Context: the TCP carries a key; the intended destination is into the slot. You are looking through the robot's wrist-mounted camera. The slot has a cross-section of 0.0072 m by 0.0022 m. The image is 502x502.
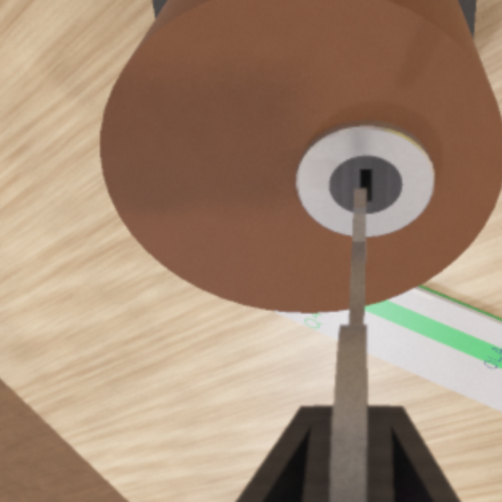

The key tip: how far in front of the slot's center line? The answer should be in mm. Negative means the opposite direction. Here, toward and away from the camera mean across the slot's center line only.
3
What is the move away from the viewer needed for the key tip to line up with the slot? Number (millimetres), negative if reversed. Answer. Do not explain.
3
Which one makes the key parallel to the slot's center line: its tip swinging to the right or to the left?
Left
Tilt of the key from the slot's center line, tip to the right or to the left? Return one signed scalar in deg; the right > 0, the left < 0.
1.7
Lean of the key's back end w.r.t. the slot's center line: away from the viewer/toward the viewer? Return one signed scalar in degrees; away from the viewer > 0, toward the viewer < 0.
-7.5
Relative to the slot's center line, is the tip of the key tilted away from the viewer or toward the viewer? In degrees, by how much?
7.5° away
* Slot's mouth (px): (365, 185)
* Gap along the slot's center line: 6 mm
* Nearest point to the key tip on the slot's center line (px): (366, 210)
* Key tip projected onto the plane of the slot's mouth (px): (360, 171)
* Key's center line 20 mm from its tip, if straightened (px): (362, 295)
